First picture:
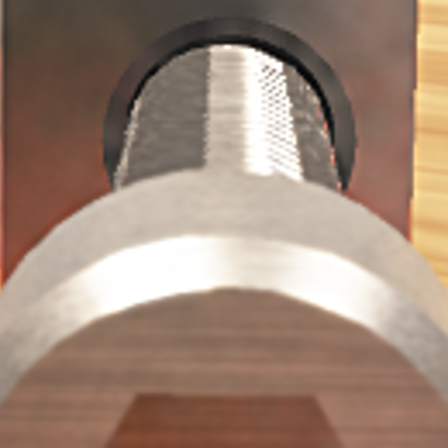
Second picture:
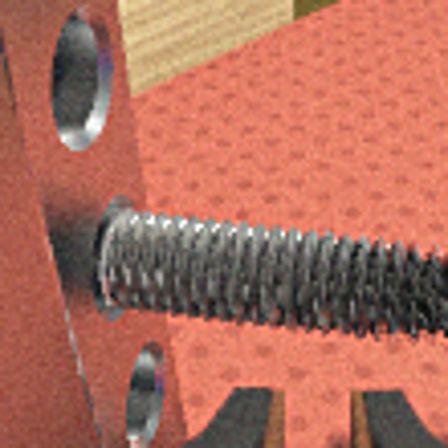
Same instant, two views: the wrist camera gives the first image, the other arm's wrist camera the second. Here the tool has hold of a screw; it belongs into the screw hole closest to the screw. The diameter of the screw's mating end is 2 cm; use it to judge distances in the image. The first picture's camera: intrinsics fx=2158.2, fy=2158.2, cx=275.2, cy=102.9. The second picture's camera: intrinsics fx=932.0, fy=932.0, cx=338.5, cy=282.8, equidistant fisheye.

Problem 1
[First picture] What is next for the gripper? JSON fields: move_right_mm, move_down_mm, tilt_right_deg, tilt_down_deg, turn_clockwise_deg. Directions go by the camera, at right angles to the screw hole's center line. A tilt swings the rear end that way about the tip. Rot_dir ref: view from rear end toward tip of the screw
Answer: {"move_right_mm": 0.3, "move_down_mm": 0.2, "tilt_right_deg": 0, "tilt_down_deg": 0, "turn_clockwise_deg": 0}
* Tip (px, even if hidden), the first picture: [226, 140]
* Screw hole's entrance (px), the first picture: [229, 142]
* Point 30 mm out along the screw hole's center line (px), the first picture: [228, 214]
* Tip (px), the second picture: [117, 258]
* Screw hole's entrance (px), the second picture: [117, 258]
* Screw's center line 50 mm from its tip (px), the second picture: [375, 288]
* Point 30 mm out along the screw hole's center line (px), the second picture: [267, 275]
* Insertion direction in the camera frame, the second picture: [-0.98, -0.12, 0.14]
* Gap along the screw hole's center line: 0.2 mm
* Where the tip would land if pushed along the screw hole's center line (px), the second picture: [116, 258]
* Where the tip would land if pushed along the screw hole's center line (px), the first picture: [226, 140]
